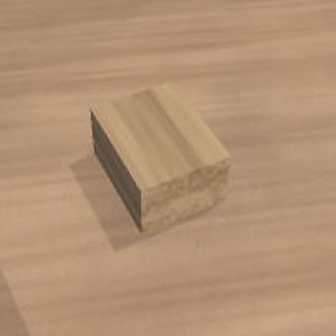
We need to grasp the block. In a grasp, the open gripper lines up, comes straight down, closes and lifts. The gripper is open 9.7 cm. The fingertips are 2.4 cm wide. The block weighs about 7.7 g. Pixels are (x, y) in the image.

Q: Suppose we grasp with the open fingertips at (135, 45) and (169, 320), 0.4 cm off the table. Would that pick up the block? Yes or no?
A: Yes
